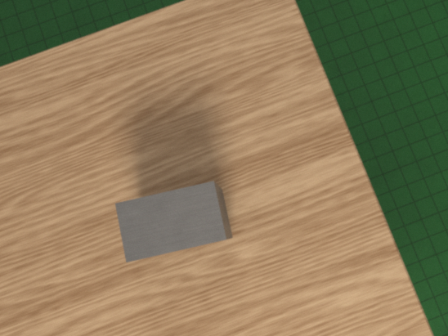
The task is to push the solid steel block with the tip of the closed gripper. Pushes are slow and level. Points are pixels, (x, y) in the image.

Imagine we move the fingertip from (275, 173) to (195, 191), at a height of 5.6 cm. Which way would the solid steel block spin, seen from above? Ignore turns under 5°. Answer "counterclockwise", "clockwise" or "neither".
counterclockwise
